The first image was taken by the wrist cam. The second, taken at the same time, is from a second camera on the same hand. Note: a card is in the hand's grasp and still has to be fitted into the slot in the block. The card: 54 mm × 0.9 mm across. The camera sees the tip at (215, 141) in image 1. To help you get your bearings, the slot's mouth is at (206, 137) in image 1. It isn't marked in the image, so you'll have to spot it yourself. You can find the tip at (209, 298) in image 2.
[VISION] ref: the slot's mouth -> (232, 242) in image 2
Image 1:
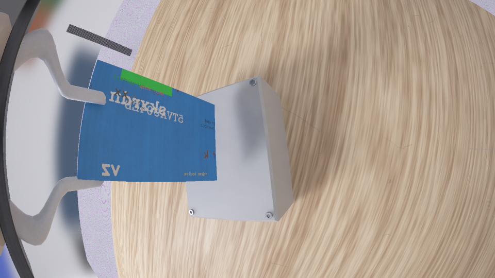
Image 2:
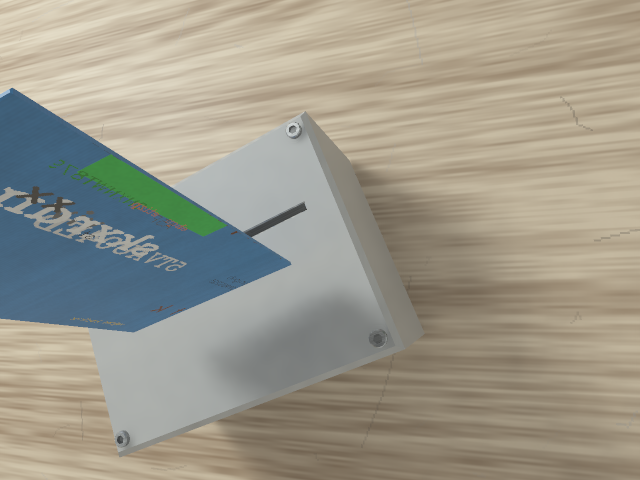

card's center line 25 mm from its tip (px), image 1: (187, 135)
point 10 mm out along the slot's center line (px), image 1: (198, 136)
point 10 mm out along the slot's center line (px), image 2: (215, 238)
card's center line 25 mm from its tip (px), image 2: (157, 284)
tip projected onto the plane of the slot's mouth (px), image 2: (232, 298)
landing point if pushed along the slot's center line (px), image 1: (225, 142)
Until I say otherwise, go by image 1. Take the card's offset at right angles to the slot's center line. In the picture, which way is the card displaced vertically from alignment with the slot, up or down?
Down
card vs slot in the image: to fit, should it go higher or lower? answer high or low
high
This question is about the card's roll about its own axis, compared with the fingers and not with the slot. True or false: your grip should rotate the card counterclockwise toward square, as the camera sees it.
False
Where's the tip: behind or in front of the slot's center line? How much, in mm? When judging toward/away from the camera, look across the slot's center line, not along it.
in front, 18.2 mm
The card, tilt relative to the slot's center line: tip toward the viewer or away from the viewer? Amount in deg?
toward, 8°
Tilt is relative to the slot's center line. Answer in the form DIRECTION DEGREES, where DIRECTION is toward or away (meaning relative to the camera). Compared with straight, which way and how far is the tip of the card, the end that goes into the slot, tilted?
toward 8
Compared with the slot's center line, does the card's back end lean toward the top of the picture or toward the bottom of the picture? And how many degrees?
up, 3°
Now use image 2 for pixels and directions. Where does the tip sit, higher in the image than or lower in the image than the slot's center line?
lower
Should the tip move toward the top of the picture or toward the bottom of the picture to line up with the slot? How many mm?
up, 18.1 mm
